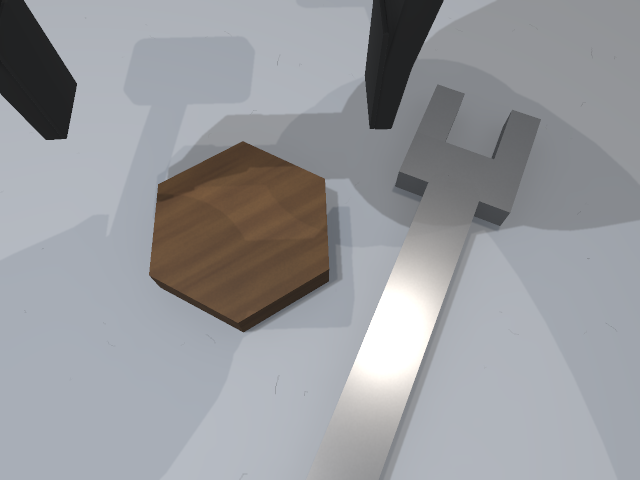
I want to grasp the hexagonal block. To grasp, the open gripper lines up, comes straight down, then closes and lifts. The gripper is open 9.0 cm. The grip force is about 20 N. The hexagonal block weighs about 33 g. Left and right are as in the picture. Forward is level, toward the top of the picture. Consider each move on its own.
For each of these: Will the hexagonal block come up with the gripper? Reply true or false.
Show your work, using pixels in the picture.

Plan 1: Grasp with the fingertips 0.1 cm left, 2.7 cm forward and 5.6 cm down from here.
Open fingertips: (140, 142) and (351, 135)
Their height above the table: 0.9 cm
Way in: clear.
The fingers overlap it by 0.6 cm from their tips.
They only catch its edge, so the first finger pushes it aside.
Answer: false

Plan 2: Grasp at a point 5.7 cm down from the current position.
Open fingertips: (134, 199) and (355, 191)
Their height above the table: 0.8 cm
Way in: clear.
The fingers overlap it by 0.7 cm from their tips.
Width at the pads: 6.5 cm
Once gripped, the pads press on it head-on.
Weight: about 33 g
Center of mass: (243, 232), 1.7 cm horizontally from the middle of where it's gripped
The pads can hold that.
Answer: true

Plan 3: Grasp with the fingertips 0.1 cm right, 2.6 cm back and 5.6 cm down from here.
Open fingertips: (125, 257) and (358, 248)
Their height above the table: 0.9 cm
Way in: clear.
The fingers overlap it by 0.6 cm from their tips.
Width at the pads: 6.6 cm
Once gripped, the pads press on it head-on.
Weight: about 33 g
Center of mass: (243, 232), 0.9 cm horizontally from the middle of where it's gripped
The pads can hold that.
Answer: true

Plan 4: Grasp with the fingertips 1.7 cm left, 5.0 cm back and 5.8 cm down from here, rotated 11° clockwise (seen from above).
Open fingertips: (74, 297) and (310, 335)
Their height above the table: 0.7 cm
Way in: clear.
The fingers overlap it by 0.8 cm from their tips.
They meet a corner or a slope.
That's too steep for friction to hold.
Answer: false

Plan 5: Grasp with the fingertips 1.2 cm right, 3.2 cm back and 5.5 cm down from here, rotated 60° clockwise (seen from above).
Open fingertips: (215, 179) and (334, 368)
Their height above the table: 1.0 cm
Way in: a finger hits the hexagonal block at (190, 184).
Answer: false

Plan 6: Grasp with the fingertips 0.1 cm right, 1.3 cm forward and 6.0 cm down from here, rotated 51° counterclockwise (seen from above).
Open fingertips: (177, 250) and (314, 102)
Their height above the table: 0.5 cm
Way in: a finger hits the hexagonal block at (153, 229).
Answer: false
